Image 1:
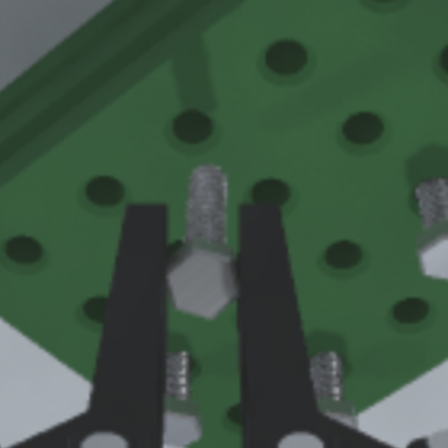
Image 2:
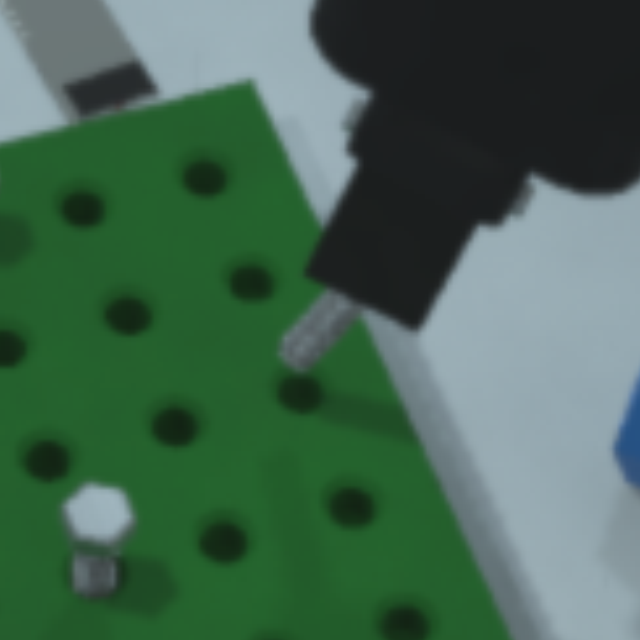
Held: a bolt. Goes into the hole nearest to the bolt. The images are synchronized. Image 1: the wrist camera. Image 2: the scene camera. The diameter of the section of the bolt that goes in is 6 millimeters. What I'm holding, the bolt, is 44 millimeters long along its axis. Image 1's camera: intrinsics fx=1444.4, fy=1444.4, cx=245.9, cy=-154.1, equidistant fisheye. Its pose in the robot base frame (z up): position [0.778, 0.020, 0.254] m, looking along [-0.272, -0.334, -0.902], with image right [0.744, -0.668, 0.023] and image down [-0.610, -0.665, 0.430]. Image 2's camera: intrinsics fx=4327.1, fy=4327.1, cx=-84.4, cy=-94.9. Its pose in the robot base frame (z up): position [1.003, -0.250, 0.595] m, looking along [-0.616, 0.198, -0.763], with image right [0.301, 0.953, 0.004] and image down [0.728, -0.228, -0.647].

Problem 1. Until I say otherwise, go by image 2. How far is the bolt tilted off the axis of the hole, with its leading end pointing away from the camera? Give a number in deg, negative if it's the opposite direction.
5

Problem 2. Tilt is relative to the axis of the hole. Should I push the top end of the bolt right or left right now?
Left

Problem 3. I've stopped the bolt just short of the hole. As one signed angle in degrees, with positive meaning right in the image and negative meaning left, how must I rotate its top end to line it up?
-20°

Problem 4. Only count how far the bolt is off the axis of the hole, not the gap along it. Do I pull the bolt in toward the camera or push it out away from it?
Push it out away from the camera, 2.3 mm.

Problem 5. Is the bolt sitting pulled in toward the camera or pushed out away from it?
Pulled in toward the camera, 2.3 mm.
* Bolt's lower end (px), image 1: (208, 180)
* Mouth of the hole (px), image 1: (192, 132)
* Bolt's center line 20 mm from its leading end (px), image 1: (205, 223)
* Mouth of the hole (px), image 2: (301, 388)
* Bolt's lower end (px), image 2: (297, 353)
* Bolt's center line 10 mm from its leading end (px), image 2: (324, 323)
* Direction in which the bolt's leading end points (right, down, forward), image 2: [-0.33, 0.51, 0.80]
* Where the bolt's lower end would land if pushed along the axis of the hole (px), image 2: (291, 400)
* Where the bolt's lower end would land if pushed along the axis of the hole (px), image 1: (208, 135)
